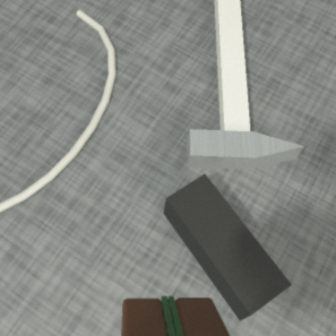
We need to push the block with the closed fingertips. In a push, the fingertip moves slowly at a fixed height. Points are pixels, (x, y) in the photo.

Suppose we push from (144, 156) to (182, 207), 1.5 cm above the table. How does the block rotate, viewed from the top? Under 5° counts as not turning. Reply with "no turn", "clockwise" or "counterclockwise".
no turn
